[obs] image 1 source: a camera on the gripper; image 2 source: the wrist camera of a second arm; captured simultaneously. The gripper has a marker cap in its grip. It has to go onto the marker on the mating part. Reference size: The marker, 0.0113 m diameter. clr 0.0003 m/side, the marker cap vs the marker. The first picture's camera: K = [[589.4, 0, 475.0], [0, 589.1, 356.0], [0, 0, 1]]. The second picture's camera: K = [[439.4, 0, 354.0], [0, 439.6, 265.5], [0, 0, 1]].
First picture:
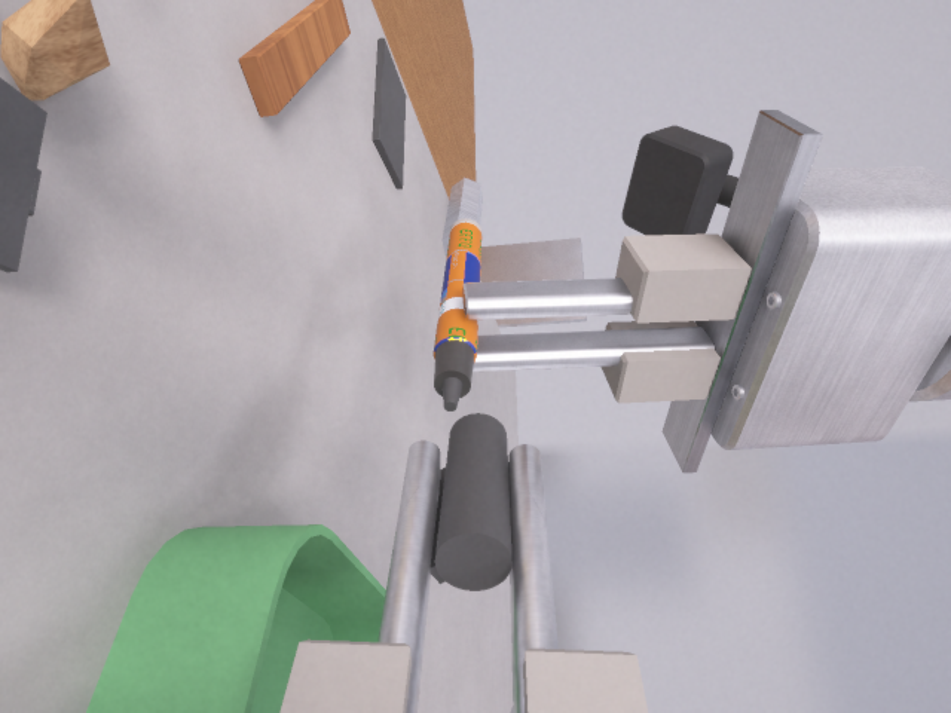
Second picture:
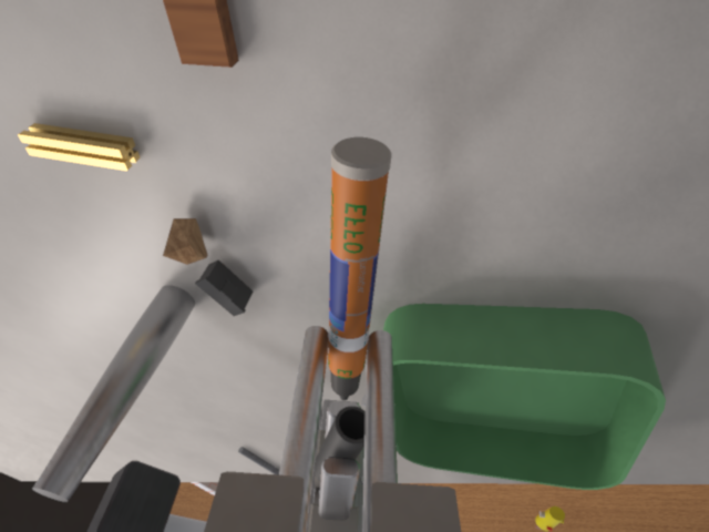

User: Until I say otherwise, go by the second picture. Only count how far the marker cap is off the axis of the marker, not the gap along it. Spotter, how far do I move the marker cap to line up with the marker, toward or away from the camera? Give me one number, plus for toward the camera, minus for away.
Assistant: -7.4 mm
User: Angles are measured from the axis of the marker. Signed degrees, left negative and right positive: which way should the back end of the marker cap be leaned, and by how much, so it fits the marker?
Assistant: +12°
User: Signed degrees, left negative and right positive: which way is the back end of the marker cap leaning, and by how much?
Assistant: -12°
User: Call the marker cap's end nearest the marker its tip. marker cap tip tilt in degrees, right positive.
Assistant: 12
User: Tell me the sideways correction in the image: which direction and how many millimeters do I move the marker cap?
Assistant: Left, 4.7 mm
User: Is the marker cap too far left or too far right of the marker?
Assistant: right
